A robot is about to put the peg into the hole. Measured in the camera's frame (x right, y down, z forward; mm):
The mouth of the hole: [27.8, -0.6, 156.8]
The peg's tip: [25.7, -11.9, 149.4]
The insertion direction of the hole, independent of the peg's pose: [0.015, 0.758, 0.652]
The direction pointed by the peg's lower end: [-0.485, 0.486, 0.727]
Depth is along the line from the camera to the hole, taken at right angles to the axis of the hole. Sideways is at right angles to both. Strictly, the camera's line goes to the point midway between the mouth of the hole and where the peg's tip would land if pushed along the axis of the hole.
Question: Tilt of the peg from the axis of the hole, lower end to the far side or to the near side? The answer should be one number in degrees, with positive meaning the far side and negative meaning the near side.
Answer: 9

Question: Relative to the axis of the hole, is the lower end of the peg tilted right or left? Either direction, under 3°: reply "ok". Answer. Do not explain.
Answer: Left

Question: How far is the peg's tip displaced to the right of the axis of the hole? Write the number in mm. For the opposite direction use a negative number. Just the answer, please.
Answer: -2.2

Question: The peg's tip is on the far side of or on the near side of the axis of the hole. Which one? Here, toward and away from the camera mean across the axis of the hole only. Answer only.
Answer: Far side
